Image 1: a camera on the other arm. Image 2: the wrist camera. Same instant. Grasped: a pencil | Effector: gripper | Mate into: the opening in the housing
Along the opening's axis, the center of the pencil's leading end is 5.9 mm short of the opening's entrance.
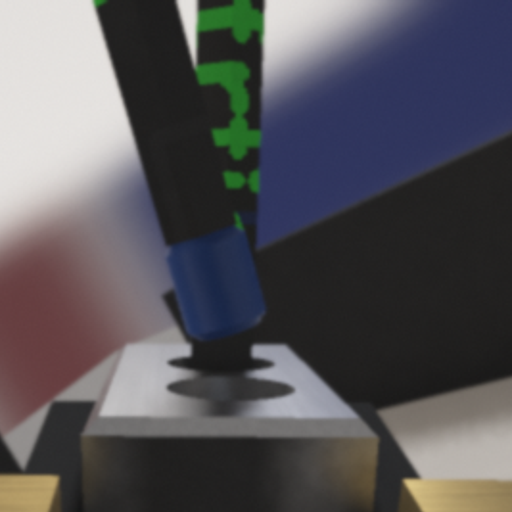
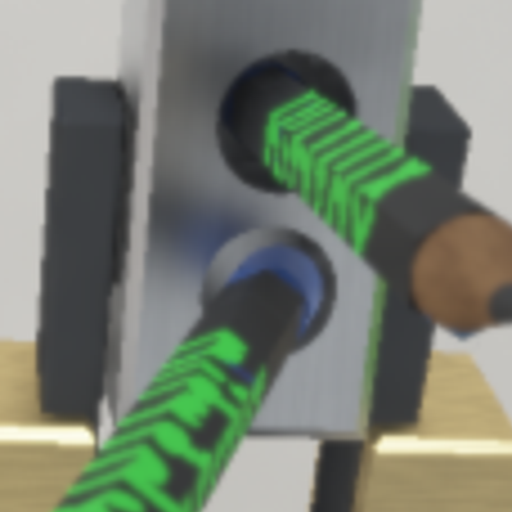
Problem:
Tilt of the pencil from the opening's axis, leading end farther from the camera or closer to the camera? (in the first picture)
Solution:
farther
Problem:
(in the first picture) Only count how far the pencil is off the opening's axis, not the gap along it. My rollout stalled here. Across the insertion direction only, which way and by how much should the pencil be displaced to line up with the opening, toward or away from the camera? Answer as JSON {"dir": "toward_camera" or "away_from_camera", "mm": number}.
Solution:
{"dir": "toward_camera", "mm": 2.0}
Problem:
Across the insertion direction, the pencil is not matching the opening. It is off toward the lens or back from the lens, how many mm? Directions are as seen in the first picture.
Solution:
Back from the lens, 2.0 mm.
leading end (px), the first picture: (228, 329)
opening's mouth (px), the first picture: (230, 387)
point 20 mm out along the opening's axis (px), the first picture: (236, 190)
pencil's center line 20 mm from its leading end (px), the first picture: (174, 138)
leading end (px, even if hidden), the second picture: (278, 287)
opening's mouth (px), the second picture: (268, 294)
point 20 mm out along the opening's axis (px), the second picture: (302, 342)
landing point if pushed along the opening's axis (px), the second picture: (268, 274)
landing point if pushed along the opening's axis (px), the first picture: (227, 384)
